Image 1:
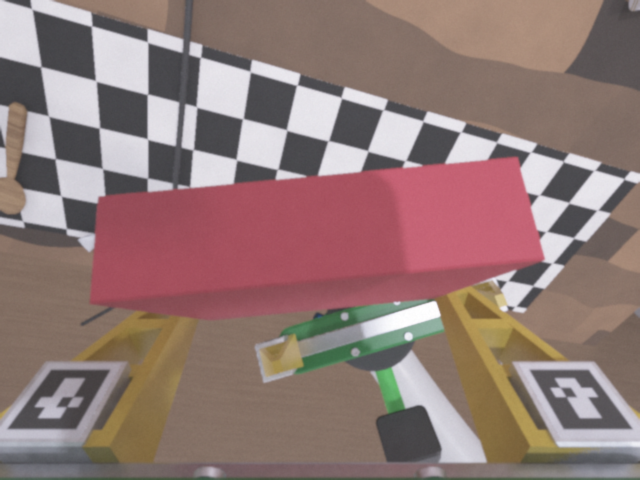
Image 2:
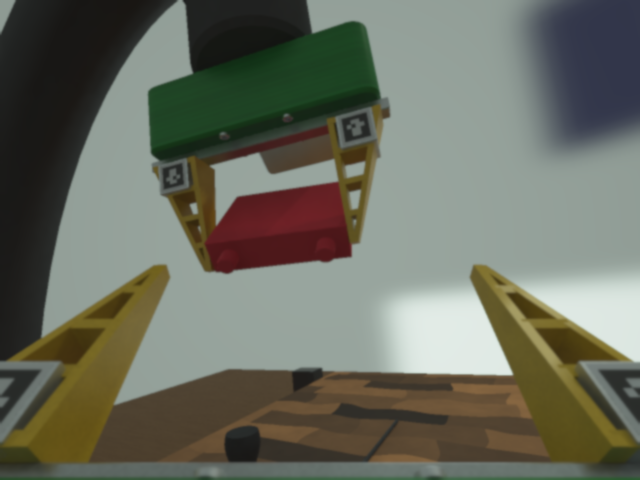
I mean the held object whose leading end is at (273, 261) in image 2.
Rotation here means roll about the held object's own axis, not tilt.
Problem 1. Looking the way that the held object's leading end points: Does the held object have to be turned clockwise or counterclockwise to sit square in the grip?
Clockwise

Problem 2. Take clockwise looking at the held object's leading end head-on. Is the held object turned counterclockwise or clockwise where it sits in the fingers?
Clockwise
